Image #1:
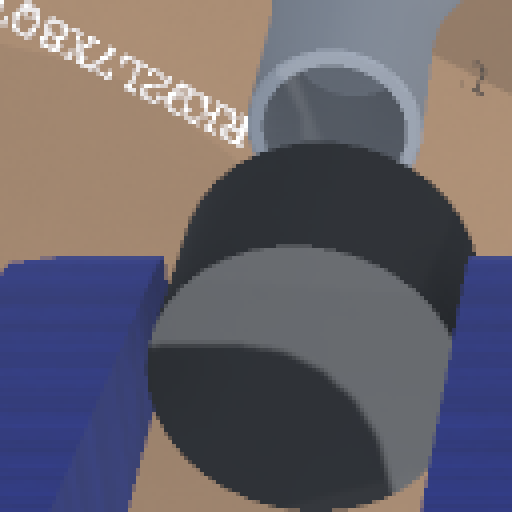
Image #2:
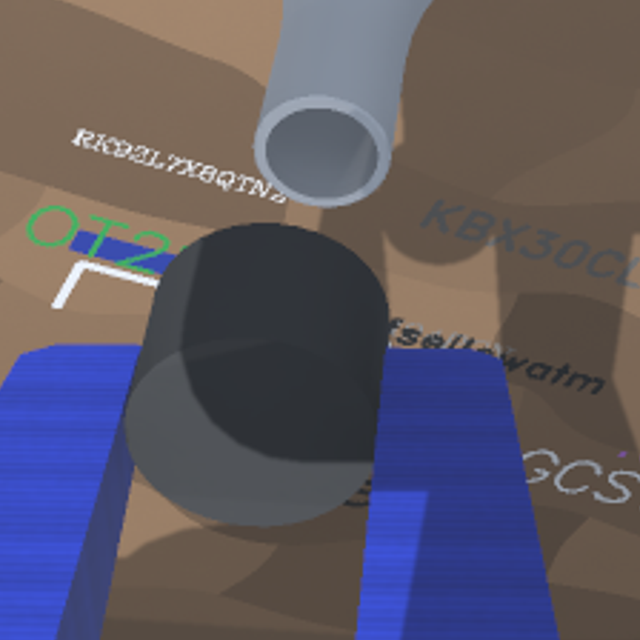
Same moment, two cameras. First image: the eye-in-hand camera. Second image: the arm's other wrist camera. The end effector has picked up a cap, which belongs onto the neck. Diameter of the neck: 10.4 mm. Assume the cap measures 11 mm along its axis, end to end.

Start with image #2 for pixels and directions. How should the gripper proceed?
Shift the cap 1.2 mm right. Then guide it straight on.
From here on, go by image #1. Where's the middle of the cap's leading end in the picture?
[331, 270]
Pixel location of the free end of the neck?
[334, 130]
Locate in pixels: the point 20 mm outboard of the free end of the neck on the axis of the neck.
[303, 302]
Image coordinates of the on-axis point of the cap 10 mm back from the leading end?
[308, 370]
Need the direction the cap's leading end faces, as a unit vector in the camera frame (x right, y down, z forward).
[0.00, -0.52, 0.85]
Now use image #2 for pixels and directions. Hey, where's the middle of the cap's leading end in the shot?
[272, 313]
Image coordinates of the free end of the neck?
[321, 154]
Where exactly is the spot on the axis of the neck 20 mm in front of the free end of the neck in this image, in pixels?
[284, 338]
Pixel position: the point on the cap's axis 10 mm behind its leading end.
[254, 421]
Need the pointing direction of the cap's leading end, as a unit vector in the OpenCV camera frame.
[0.01, -0.48, 0.88]
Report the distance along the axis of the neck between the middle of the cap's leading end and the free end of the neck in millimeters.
17.2 mm
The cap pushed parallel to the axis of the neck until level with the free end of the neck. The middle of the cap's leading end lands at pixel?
[305, 157]
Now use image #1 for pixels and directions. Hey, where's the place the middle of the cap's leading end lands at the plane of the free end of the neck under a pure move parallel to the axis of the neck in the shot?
[355, 124]
